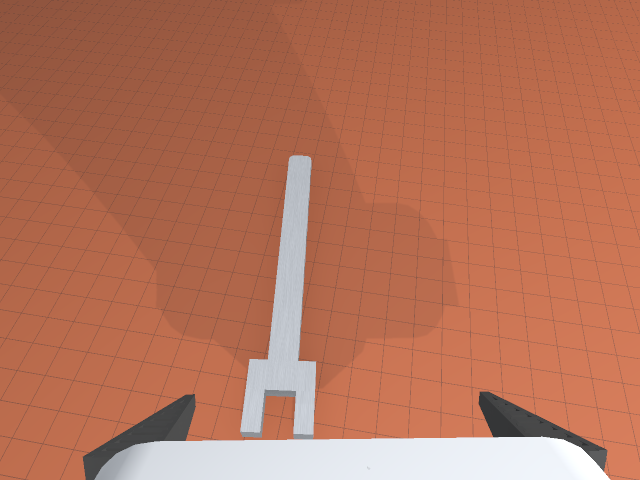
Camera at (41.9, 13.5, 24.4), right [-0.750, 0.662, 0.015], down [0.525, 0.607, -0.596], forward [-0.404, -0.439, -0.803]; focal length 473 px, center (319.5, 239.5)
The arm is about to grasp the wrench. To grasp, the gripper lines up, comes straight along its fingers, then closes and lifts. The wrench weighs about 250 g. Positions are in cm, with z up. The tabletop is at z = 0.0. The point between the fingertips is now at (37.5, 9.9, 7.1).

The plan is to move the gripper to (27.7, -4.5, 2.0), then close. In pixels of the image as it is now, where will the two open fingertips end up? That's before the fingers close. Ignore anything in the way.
(218, 165) and (373, 165)

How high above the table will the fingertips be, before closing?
2.0 cm

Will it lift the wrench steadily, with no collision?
No
